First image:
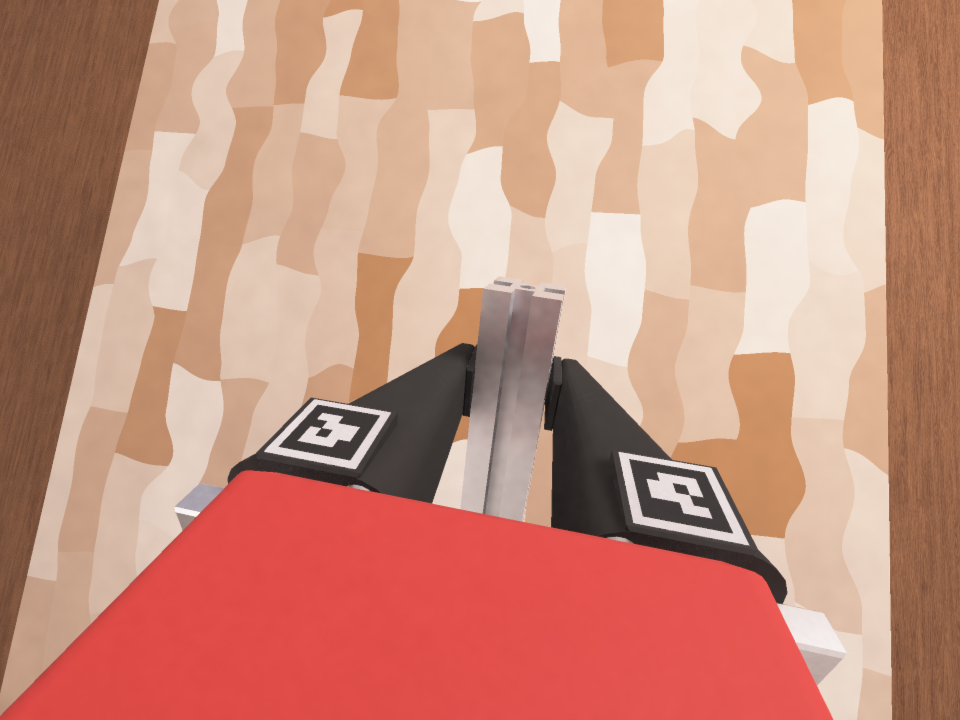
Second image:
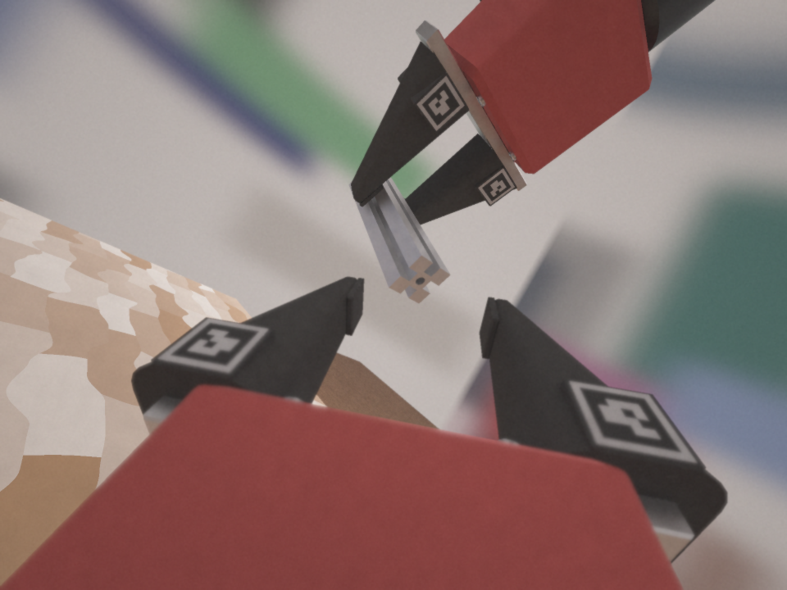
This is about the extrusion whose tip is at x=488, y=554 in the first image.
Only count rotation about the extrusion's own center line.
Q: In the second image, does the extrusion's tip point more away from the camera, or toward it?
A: Toward
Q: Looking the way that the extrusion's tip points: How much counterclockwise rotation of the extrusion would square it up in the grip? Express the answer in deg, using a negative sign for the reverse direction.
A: 5
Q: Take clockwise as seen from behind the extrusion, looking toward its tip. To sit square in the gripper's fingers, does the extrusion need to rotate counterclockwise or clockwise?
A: Counterclockwise
